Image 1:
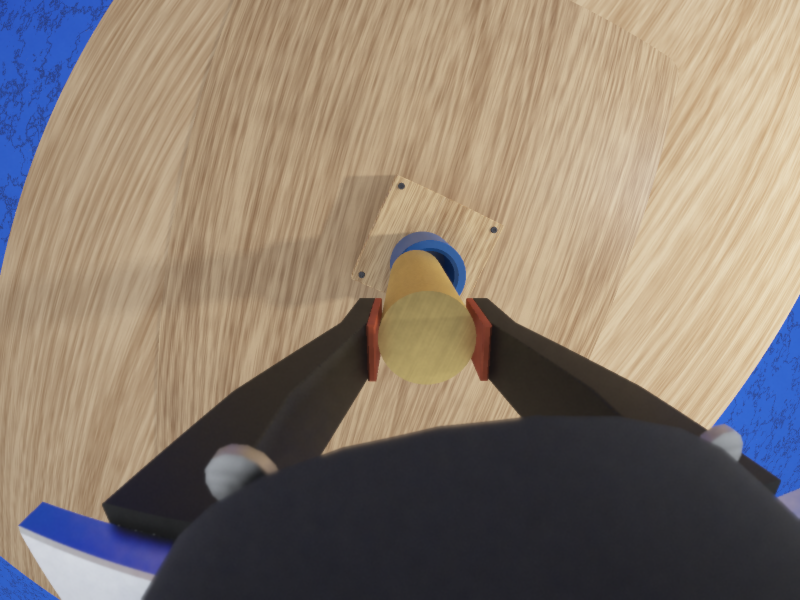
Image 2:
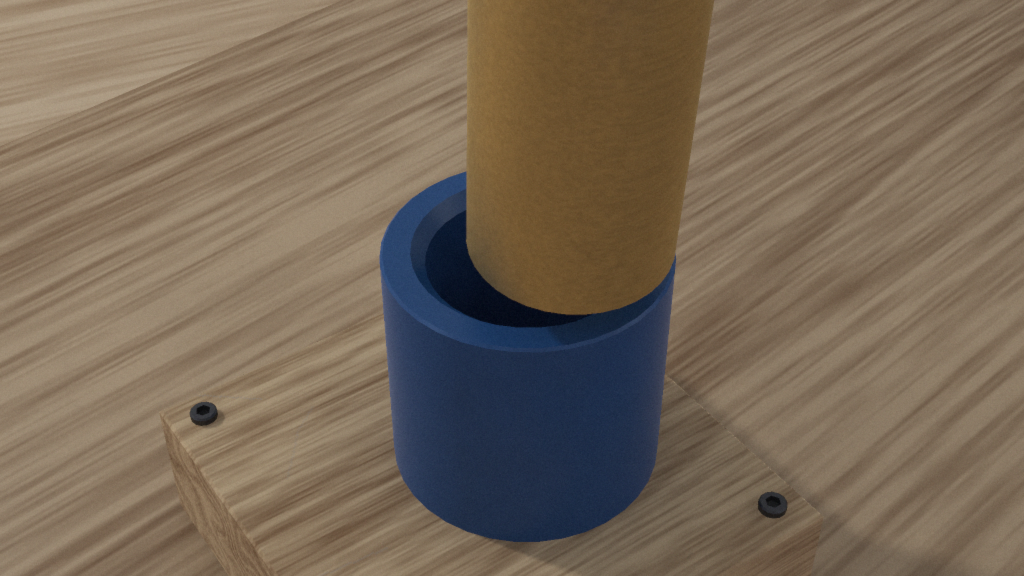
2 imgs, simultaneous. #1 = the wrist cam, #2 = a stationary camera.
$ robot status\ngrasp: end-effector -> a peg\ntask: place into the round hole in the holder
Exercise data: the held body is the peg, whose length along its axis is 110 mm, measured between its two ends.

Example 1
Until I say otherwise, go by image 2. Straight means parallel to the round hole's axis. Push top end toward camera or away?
away
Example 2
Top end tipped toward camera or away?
toward
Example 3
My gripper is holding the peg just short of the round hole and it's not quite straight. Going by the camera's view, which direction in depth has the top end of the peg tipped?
Toward the camera
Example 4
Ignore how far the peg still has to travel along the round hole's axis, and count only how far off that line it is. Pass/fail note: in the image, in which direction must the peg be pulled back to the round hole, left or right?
Left
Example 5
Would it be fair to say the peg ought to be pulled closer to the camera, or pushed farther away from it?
pushed
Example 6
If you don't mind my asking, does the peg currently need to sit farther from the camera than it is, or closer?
farther
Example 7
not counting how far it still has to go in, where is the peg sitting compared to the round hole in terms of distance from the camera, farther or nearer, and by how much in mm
nearer, 6.1 mm
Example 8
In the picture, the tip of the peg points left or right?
left
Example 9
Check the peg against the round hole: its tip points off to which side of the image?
Left
